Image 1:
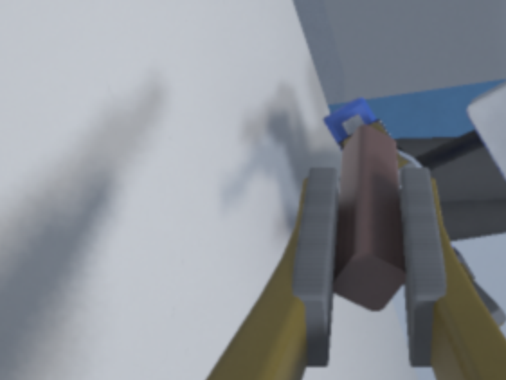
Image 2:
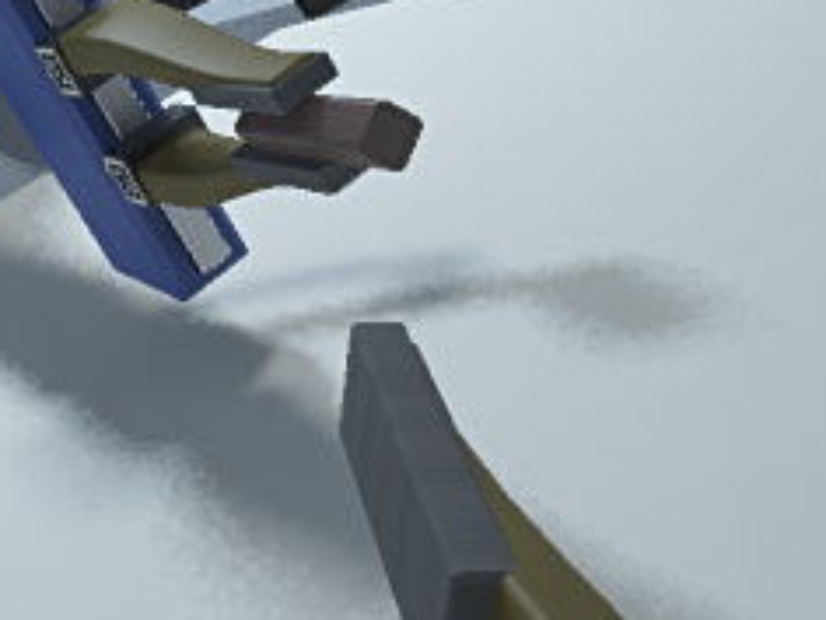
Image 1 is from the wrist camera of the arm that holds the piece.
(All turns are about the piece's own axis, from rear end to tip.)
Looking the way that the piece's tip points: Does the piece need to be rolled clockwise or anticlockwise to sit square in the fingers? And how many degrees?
31° anticlockwise
